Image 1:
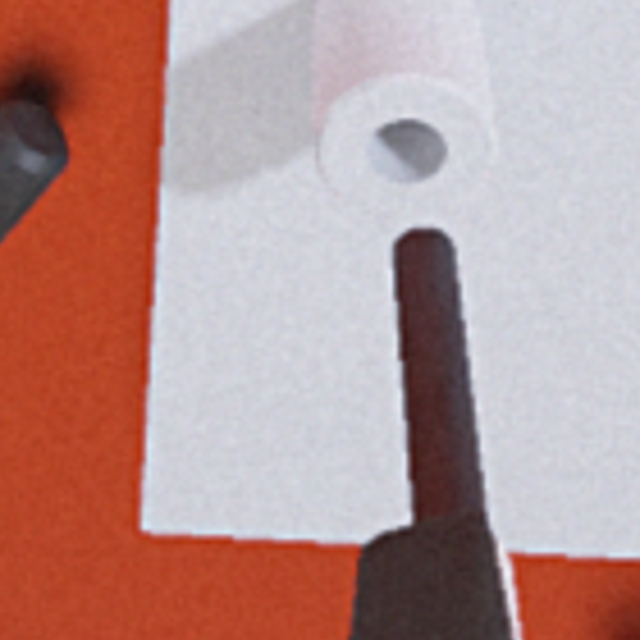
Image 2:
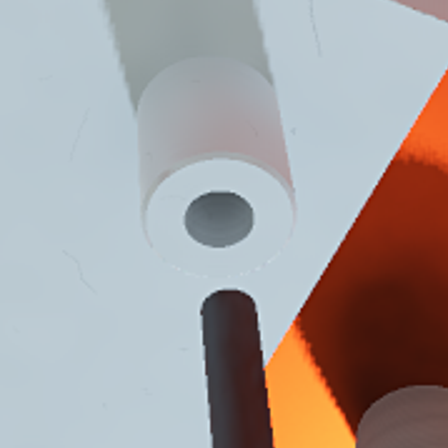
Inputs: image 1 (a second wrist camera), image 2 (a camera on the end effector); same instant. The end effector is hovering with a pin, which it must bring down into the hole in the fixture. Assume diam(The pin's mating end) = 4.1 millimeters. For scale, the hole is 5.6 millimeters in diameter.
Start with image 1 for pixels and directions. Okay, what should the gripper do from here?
Move the pin 0.6 mm to the left. Then slide it straight in.
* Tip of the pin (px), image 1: x=423, y=251
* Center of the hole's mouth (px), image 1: x=406, y=152
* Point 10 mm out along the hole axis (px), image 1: x=415, y=263
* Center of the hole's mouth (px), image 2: x=219, y=219
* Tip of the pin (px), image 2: x=228, y=310
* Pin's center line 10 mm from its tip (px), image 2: x=240, y=419
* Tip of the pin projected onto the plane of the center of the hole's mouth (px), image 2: x=219, y=225
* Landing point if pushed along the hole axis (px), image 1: x=414, y=149
